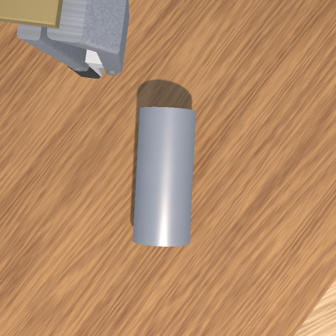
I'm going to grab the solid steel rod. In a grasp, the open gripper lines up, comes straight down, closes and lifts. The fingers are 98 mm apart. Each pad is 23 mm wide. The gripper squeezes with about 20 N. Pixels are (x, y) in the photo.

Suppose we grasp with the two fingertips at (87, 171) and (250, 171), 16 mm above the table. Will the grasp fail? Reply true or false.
false
